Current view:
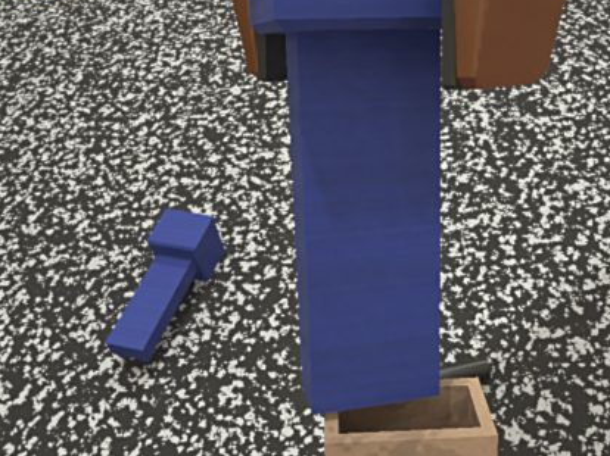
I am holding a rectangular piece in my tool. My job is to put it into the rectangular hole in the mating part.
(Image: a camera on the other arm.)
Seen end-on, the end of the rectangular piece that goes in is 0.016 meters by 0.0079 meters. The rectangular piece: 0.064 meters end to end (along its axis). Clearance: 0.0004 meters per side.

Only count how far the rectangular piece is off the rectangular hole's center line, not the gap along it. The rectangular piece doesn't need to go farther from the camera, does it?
No, it doesn't.
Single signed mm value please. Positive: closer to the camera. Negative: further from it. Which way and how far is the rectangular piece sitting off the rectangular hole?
-2.8
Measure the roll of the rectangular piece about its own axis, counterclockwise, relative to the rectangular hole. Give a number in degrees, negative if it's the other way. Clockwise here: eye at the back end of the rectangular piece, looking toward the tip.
13
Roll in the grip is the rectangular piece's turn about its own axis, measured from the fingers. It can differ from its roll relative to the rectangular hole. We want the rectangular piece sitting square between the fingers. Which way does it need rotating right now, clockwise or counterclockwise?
It needs rotating counterclockwise, by 28°.
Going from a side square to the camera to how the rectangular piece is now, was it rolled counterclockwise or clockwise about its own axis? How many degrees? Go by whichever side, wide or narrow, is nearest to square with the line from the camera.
counterclockwise, 14°
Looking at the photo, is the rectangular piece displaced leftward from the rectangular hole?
Yes
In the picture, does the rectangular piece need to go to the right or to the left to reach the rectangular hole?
It needs to go to the right.
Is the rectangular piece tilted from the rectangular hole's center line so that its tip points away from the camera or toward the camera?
toward
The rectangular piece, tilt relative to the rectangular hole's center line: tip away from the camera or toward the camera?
toward
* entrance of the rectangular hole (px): (406, 408)
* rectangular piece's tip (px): (369, 389)
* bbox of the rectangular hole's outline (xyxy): [337, 385, 481, 434]
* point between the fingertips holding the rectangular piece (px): (380, 82)
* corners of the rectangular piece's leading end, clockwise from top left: (301, 384), (419, 367), (439, 395), (312, 415)
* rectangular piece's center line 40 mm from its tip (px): (362, 69)
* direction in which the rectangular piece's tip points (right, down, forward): [0.02, 0.97, 0.22]
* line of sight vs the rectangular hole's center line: 55°
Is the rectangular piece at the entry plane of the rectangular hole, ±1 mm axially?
yes
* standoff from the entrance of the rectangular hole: 0.8 mm
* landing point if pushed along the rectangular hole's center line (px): (369, 395)
